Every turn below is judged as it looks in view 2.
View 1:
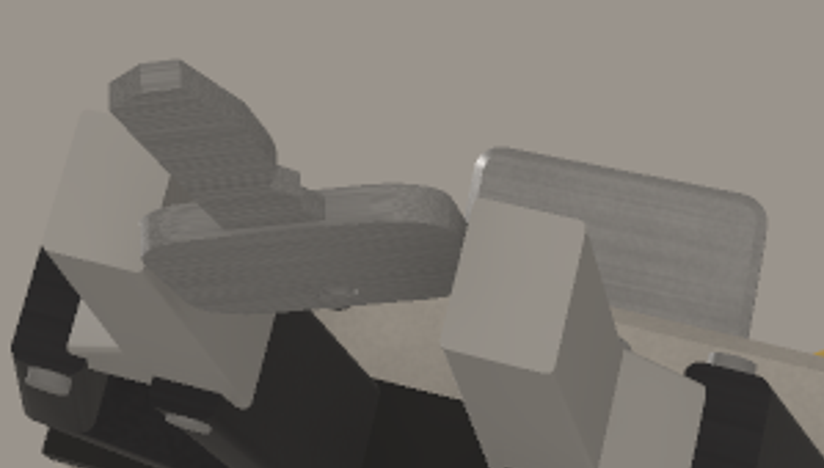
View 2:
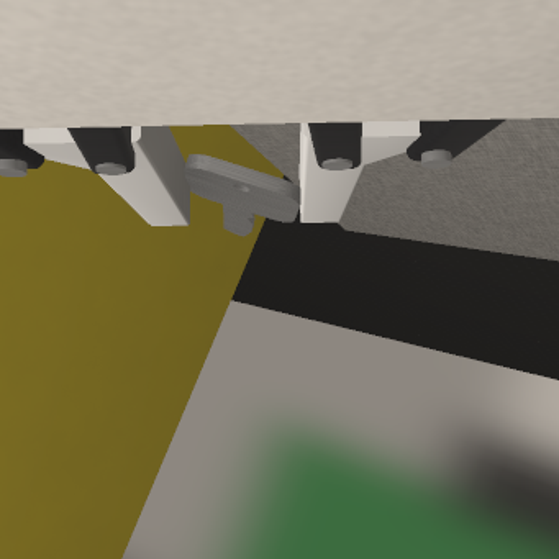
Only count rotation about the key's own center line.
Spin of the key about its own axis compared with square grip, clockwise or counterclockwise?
Clockwise
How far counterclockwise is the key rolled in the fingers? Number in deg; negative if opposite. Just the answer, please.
-17.9
